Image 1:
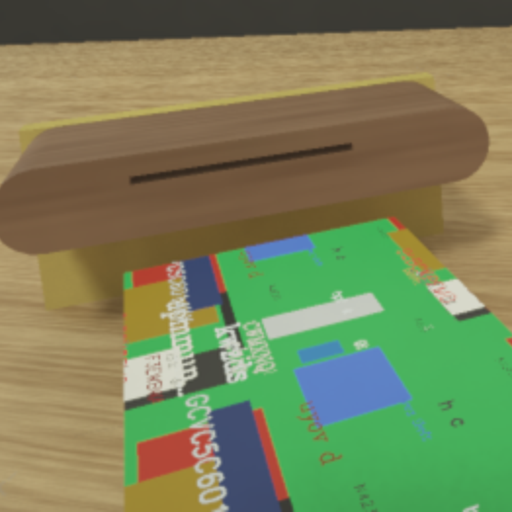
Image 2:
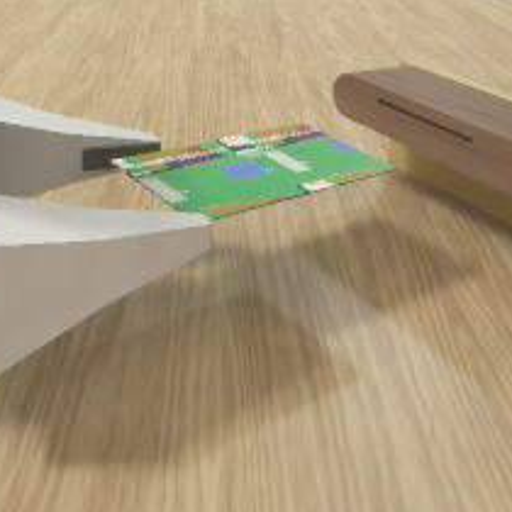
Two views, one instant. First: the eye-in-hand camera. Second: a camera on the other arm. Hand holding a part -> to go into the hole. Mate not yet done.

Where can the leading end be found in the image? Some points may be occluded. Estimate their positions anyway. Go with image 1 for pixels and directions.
[267, 245]

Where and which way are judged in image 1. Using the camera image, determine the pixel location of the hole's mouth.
[245, 163]

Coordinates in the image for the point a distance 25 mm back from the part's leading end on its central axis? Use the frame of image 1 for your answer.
[294, 301]

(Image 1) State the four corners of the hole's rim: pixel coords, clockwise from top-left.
[131, 176], [350, 143], [351, 150], [132, 184]

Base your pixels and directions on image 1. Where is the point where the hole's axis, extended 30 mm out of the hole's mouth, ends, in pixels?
[260, 203]

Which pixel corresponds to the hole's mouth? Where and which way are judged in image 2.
[422, 119]

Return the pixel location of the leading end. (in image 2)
[347, 145]

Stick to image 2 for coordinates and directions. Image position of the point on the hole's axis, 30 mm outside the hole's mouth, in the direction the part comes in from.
[368, 129]

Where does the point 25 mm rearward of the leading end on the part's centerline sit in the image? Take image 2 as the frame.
[297, 156]

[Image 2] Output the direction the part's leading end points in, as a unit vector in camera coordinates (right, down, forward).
[0.75, -0.11, 0.65]

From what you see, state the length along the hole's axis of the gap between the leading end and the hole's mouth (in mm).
39.9

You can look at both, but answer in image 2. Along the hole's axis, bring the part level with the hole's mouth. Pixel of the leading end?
[419, 131]

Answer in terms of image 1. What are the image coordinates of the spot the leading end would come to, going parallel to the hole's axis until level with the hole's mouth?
[246, 183]

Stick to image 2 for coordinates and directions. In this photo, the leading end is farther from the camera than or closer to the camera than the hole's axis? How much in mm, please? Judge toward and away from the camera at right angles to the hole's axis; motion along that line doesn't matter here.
2.6 mm farther

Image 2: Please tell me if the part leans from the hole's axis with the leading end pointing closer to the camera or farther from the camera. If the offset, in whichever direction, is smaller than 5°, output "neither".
neither

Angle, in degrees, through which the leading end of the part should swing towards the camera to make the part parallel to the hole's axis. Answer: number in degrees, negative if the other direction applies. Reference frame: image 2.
3

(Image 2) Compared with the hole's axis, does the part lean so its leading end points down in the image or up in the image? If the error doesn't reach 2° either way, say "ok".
ok

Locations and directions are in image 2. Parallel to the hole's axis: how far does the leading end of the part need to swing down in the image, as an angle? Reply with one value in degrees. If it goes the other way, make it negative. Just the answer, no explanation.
1

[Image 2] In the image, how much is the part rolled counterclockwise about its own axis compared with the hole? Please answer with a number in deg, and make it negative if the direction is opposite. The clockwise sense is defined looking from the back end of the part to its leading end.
0
